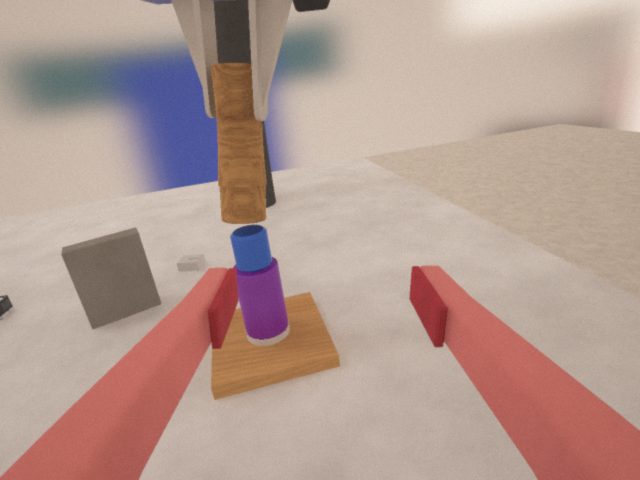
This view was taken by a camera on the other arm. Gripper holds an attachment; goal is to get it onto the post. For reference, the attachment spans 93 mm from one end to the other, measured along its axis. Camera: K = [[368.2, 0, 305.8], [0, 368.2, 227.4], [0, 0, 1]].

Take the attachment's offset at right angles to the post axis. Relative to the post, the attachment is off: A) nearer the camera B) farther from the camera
B

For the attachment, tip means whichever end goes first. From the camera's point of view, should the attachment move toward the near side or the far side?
Toward the near side.

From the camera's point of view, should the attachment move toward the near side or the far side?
Toward the near side.

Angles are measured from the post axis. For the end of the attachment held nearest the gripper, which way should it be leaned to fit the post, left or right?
left

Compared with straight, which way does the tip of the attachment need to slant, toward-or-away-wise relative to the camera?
Away from the camera

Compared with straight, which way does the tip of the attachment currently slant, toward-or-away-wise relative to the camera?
Toward the camera

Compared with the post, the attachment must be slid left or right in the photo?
Right
